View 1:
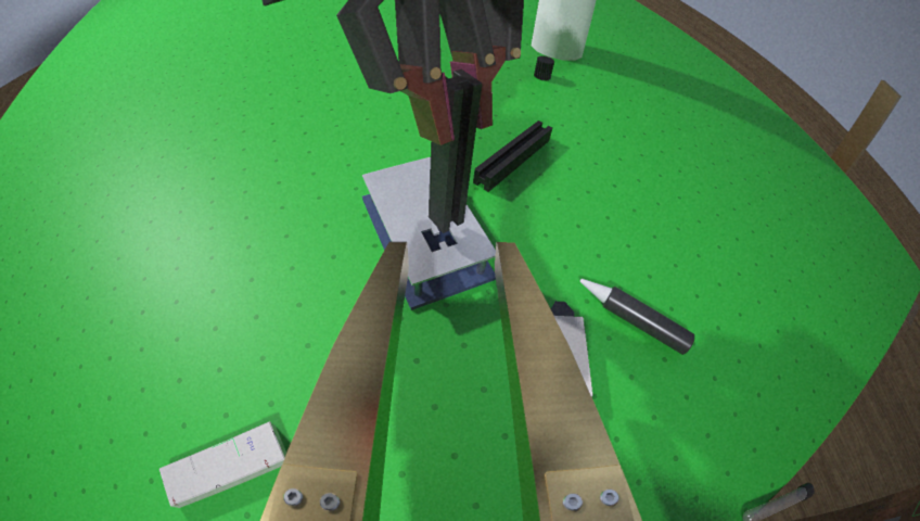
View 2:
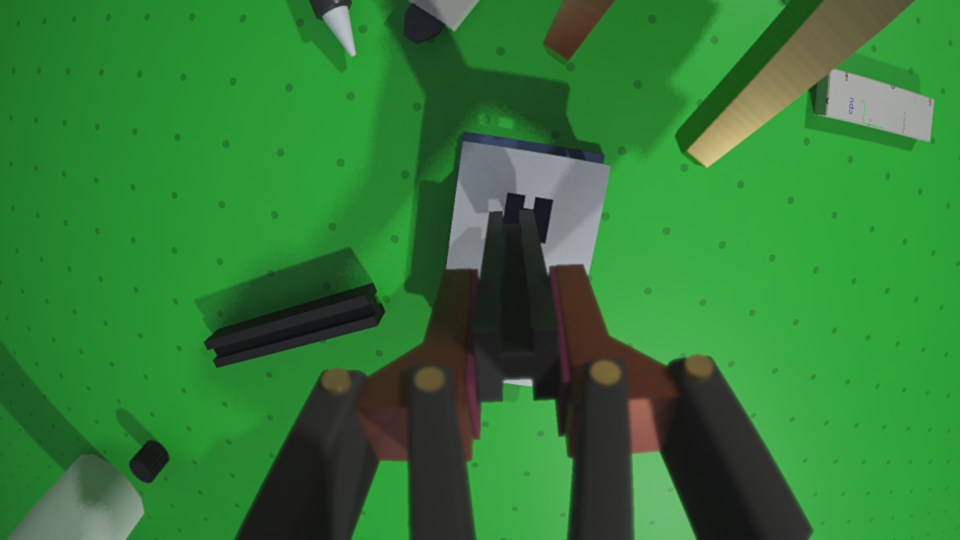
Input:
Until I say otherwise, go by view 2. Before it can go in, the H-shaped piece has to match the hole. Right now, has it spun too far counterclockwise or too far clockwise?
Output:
counterclockwise
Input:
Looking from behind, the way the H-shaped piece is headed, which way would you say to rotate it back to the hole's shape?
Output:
Clockwise.
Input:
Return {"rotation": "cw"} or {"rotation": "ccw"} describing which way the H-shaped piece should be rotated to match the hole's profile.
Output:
{"rotation": "cw"}
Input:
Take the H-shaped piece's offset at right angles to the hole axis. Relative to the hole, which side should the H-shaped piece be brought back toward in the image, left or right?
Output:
Right
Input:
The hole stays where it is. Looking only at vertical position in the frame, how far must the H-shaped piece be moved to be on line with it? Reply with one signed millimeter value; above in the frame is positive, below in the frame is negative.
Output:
+2.1 mm
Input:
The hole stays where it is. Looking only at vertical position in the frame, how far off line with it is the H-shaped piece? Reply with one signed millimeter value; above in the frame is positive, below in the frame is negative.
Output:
-2.1 mm
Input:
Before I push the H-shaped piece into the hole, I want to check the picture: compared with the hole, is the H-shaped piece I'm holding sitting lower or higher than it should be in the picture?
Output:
lower
